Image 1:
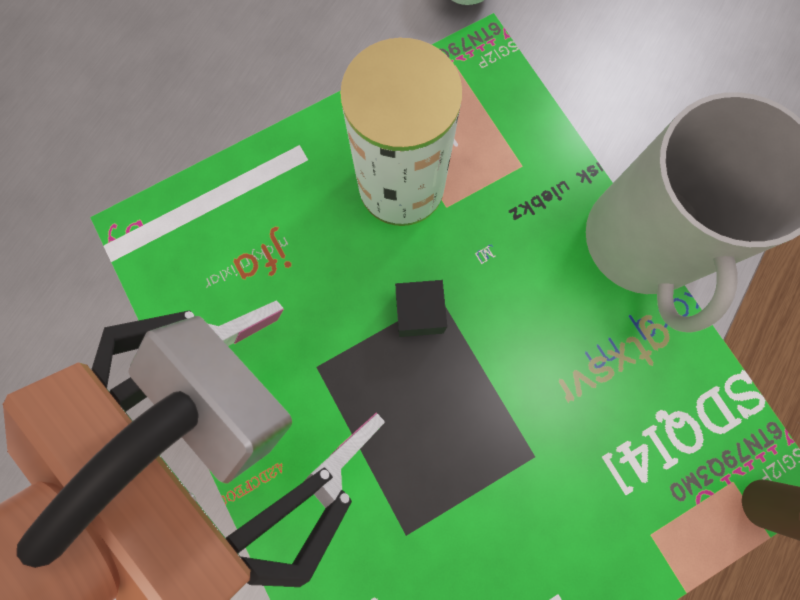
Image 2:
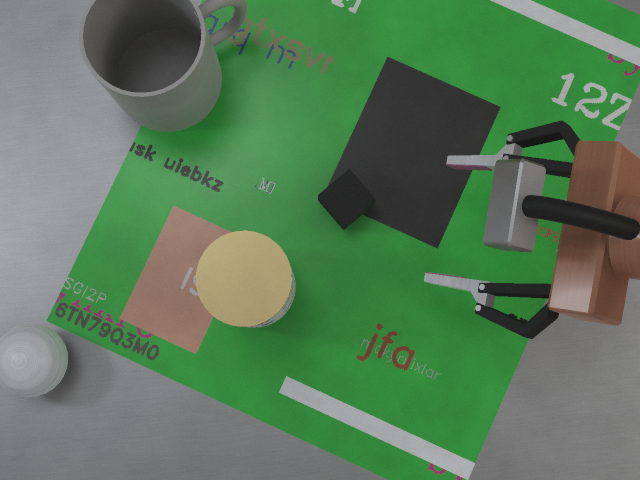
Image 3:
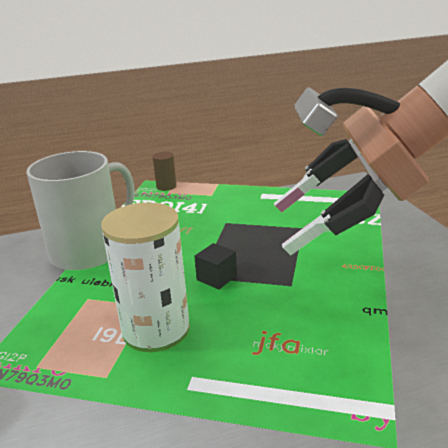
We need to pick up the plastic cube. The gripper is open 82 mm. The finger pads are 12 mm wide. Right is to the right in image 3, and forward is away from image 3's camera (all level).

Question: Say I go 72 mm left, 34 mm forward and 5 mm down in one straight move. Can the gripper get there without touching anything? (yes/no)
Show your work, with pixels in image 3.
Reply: Path of the gripper's tip: [281, 227] to [213, 219]
Height above the table: 66 mm to 61 mm
Nothing is in the way.
Answer: yes
